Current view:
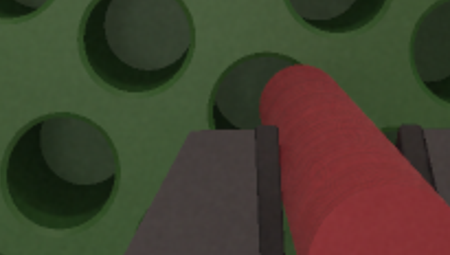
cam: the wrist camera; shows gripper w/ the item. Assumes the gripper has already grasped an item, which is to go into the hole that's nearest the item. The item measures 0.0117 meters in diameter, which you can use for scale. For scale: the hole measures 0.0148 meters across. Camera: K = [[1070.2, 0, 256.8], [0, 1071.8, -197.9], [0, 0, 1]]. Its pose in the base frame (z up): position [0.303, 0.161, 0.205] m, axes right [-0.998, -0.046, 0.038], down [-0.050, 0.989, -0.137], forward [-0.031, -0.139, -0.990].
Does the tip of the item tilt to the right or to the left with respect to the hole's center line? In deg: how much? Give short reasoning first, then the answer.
Tip at [301, 108]
50 mm back along its center line: [344, 186]
If it were straight, that would be at [344, 186]
The difference has a component of 0.0 px to the left
At about 10.84 px/mm, that's 0.0 / 10.84 = 0.0 mm
Its rear end leans asin(0.0 / 50) = 0° that way
Final answer: 0°
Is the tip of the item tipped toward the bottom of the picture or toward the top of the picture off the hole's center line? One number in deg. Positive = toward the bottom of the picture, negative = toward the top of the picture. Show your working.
Tip at [301, 108]
50 mm back along its center line: [344, 186]
If it were straight, that would be at [344, 186]
The difference has a component of 0.0 px toward the bottom of the picture
At about 11.33 px/mm, that's 0.0 / 11.33 = 0.0 mm
Its rear end leans asin(0.0 / 50) = 0° that way
Final answer: 0
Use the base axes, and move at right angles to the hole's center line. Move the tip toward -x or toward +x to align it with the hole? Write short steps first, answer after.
Move to the right ≈ -4.8 mm, along [-1.00, -0.05, 0.00]
Move toward the bottom of the picture ≈ 0.6 mm, along [-0.05, 1.00, 0.00]
x: -4.8 × -1.0 + 0.6 × -0.05 = 4.8 mm
Final answer: +x
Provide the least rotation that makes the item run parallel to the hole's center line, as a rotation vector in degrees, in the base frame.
[0, 0, 0]
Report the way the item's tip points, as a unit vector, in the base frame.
[0.00, 0.00, -1.00]
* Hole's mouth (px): [266, 112]
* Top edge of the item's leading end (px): [301, 64]
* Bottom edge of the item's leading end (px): [301, 151]
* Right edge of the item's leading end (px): [343, 107]
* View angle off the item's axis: 9°
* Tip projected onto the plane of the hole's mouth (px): [301, 107]
